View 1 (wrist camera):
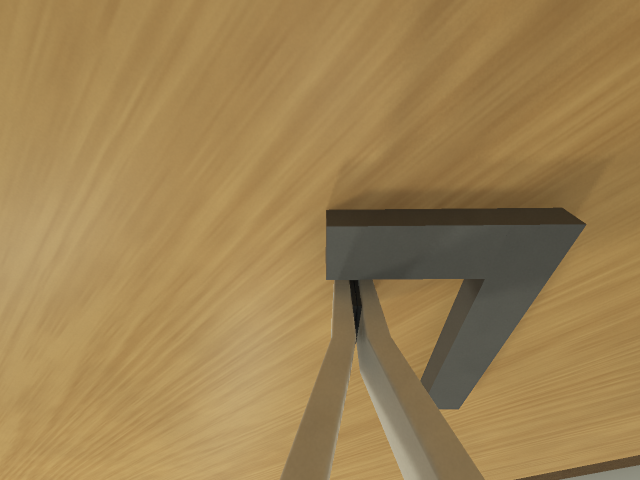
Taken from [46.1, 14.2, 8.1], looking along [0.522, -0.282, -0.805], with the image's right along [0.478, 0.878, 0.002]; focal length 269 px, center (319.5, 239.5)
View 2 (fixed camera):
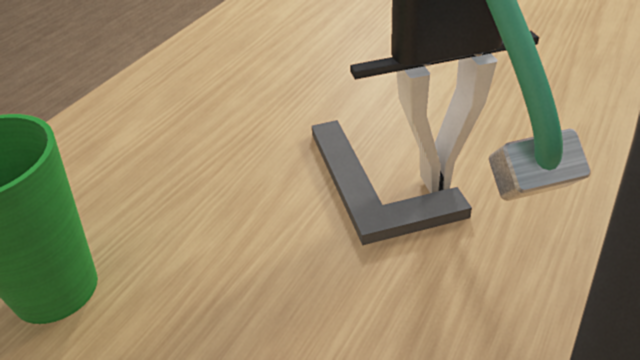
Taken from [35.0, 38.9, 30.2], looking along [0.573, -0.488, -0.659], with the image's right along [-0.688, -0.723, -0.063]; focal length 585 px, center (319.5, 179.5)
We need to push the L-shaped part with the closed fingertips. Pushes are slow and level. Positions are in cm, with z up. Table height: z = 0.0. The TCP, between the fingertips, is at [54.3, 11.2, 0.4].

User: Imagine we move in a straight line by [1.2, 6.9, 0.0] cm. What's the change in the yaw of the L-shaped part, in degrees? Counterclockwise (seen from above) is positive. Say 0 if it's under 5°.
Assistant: -26

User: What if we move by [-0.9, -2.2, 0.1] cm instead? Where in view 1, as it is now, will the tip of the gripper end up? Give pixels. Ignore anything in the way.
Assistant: [293, 302]

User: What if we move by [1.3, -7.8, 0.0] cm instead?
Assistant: [226, 360]

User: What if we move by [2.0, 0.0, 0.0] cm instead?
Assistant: [369, 322]
